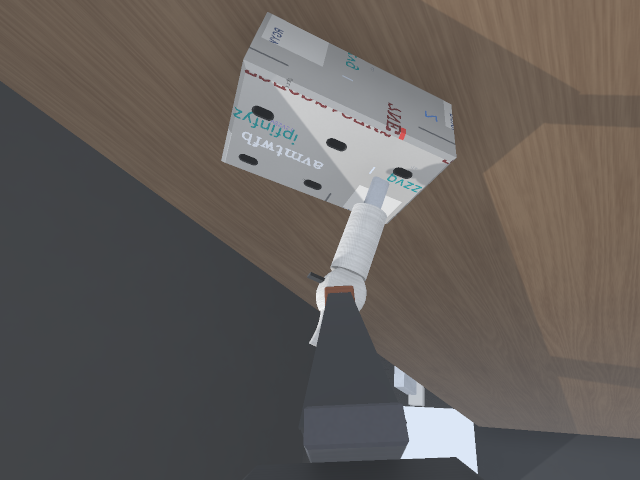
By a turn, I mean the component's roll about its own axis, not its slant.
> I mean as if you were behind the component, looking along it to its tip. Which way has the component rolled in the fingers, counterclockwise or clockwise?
clockwise
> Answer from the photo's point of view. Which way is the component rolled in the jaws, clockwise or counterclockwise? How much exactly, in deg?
clockwise, 27 degrees
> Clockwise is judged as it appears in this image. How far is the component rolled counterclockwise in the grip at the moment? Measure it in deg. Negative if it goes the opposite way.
-27
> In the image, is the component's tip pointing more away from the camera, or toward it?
away
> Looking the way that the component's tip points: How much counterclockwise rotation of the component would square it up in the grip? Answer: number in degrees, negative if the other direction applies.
27
